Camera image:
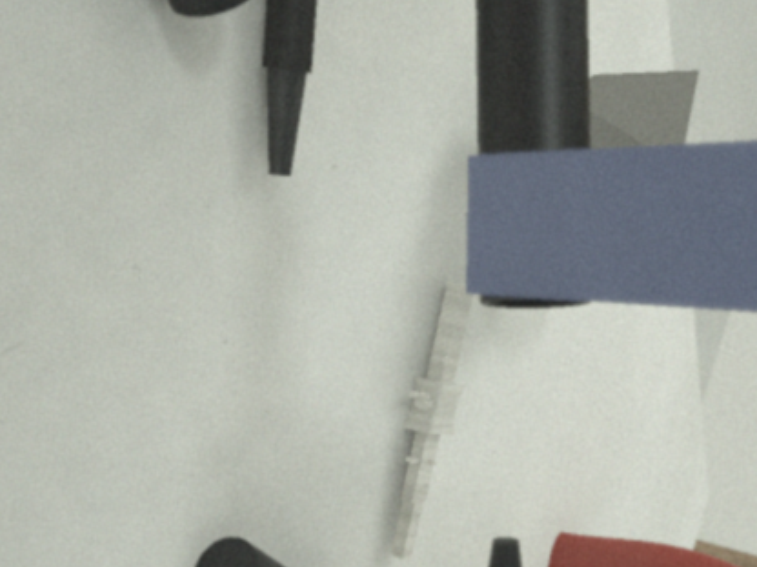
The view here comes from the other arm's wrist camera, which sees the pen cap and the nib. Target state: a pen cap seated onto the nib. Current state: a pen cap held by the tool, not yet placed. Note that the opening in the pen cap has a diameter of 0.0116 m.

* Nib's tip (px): (505, 540)
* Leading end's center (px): (536, 303)
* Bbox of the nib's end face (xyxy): [492, 536, 519, 544]
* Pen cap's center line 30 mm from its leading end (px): (532, 64)
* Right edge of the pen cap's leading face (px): (593, 302)
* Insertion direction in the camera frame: [-0.03, 0.99, 0.11]
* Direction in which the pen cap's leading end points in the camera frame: [0.01, 1.00, -0.04]
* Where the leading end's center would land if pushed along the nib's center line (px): (529, 531)
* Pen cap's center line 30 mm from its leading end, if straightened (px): (544, 53)

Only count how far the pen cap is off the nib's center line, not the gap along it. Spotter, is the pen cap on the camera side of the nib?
No

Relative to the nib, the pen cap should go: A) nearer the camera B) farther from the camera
A

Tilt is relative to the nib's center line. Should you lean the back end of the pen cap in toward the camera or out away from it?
toward

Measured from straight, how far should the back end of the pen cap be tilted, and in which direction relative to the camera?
8.7°, toward the camera

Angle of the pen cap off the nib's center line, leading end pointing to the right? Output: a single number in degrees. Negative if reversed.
2.6

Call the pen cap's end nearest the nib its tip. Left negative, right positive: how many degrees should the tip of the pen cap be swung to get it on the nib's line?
-2.6°
